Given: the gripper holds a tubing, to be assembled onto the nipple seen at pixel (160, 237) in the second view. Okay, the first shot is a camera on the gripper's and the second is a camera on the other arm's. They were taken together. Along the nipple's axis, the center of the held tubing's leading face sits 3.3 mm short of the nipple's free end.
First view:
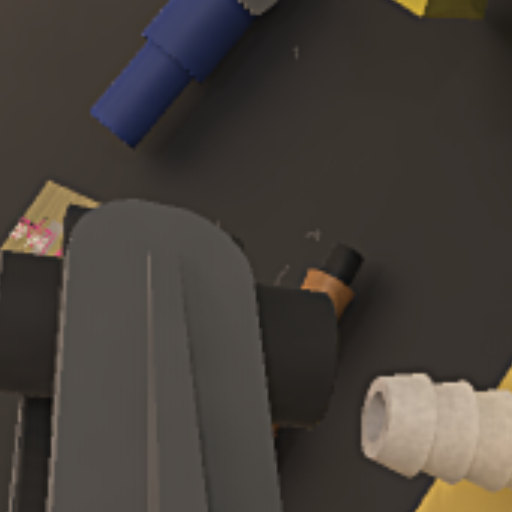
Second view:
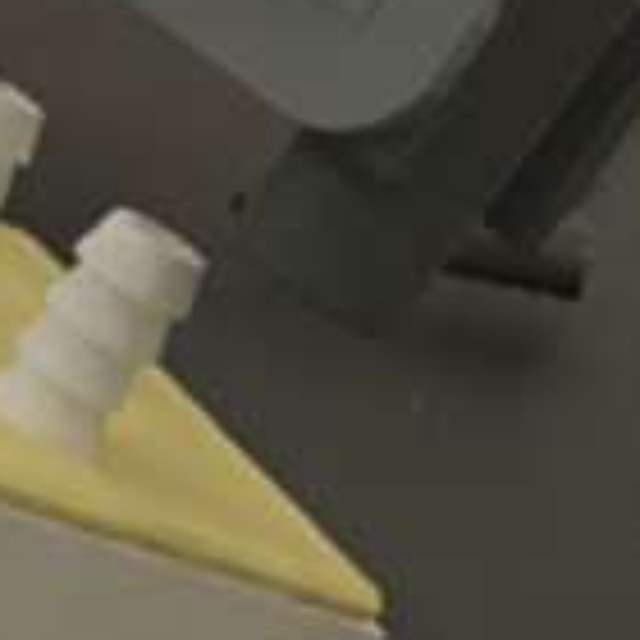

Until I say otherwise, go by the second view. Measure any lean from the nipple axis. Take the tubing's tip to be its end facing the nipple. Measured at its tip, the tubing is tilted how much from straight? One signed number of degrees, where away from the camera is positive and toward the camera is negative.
-4°

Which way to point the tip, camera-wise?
Away from the camera.

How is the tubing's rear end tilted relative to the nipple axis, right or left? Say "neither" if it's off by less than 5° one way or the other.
neither

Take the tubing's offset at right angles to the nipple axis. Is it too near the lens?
Yes

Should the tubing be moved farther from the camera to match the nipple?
Yes
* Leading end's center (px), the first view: (318, 359)
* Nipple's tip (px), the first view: (375, 417)
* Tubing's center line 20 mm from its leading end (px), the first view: (140, 337)
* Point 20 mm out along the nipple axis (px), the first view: (187, 381)
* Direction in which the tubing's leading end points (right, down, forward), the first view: [0.98, 0.14, 0.13]
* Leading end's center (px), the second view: (304, 289)
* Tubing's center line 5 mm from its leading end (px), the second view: (342, 236)
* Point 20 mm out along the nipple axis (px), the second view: (303, 21)
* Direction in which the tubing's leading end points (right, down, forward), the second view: [-0.54, 0.81, 0.24]
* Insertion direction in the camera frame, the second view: [-0.51, 0.81, 0.30]
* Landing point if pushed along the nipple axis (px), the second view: (279, 325)
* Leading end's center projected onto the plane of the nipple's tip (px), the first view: (347, 365)
